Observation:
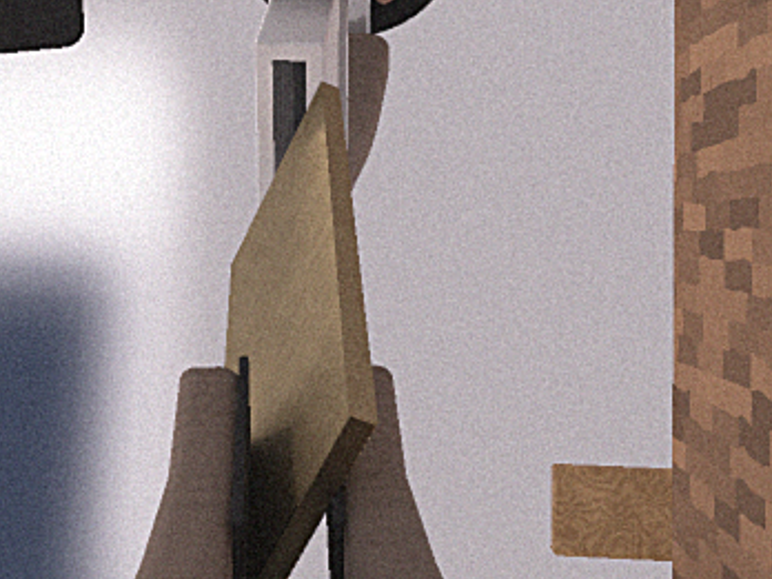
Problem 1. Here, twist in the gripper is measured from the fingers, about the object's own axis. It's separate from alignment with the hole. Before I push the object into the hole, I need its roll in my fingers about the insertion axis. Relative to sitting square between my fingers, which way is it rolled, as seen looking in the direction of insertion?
Clockwise
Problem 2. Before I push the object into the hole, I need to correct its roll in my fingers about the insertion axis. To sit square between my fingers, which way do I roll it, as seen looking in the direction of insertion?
Counterclockwise
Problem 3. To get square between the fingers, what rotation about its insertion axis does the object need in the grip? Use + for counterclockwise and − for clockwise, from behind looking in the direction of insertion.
24.5°
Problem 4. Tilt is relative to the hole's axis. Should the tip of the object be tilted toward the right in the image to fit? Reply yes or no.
yes
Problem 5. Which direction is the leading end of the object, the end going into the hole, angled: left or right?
left
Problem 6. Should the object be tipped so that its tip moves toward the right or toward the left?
Its tip should move toward the right.
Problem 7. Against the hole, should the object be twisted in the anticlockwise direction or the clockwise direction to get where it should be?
anticlockwise
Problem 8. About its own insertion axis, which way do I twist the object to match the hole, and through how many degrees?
Counterclockwise, through 24.5 degrees.
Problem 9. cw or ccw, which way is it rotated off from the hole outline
cw
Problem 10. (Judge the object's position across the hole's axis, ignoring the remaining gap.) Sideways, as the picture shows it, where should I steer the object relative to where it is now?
Further right
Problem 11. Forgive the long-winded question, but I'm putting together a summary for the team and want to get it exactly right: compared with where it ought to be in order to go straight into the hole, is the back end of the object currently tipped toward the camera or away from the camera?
Toward
